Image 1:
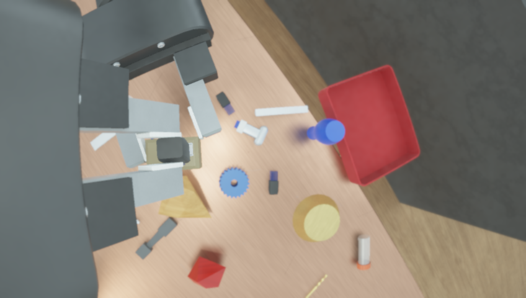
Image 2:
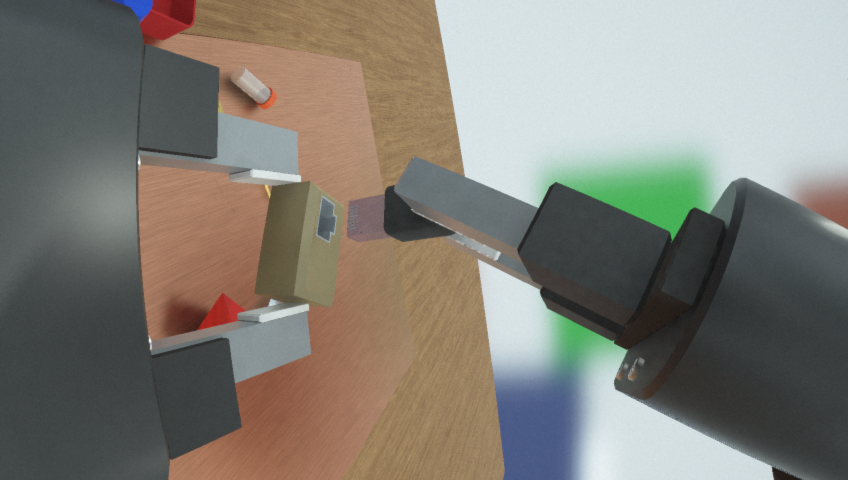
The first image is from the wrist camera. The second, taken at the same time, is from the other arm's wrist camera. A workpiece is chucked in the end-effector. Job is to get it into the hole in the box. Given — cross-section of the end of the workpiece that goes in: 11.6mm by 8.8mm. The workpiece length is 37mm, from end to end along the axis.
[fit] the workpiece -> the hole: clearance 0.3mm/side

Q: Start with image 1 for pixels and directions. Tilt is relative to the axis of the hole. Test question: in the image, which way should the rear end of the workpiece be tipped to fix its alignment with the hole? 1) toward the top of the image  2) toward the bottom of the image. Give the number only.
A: 2

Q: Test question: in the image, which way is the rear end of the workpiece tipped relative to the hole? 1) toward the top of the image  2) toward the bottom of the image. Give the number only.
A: 1

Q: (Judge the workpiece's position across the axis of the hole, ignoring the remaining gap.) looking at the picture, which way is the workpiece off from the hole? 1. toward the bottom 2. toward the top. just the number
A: 1

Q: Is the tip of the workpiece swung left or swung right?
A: It's swung left.

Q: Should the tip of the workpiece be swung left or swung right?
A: It should be swung right.

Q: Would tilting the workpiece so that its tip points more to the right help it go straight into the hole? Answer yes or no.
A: yes
